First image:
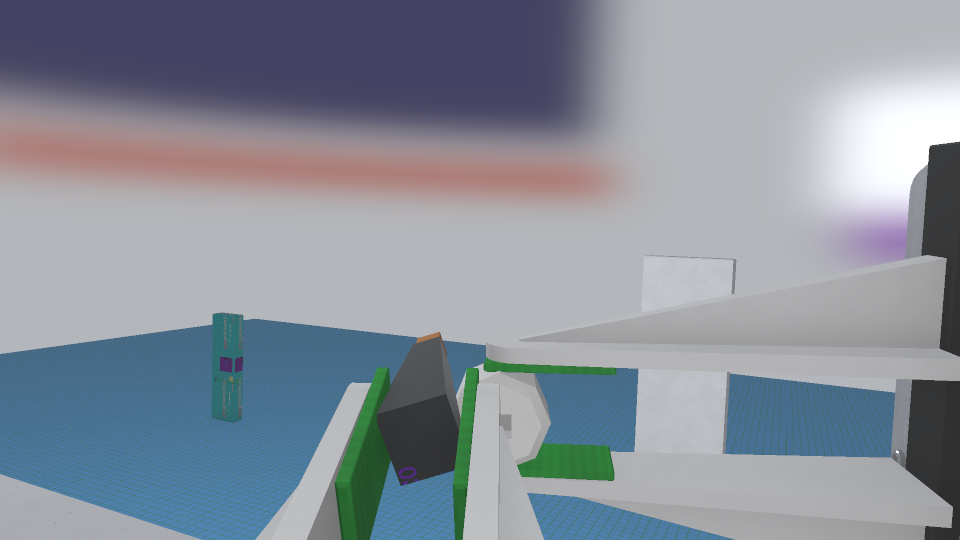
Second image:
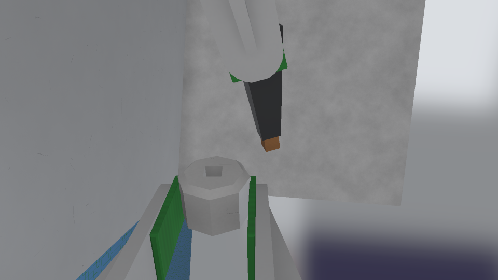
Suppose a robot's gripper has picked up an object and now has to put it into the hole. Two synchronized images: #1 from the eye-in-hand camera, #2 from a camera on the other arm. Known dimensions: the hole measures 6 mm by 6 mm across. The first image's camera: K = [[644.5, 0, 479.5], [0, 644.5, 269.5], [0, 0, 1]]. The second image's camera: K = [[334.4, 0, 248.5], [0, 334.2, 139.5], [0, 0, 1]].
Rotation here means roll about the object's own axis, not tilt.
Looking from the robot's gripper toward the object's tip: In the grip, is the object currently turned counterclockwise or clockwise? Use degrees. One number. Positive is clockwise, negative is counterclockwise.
-16
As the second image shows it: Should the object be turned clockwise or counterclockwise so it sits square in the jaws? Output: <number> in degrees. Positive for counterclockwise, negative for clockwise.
-16
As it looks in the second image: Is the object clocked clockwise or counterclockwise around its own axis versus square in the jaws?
counterclockwise
